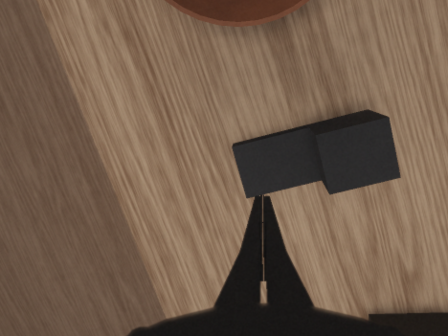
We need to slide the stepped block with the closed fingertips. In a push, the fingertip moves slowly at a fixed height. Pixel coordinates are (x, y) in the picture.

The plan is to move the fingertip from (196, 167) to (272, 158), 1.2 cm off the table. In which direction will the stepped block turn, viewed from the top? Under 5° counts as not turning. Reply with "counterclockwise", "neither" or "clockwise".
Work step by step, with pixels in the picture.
In the picture, it goes mostly right.
The center of mass is at (328, 152).
The push's line passes through the center of mass.
Pushing right, through the center of mass, slides it with almost no turn.
Answer: neither
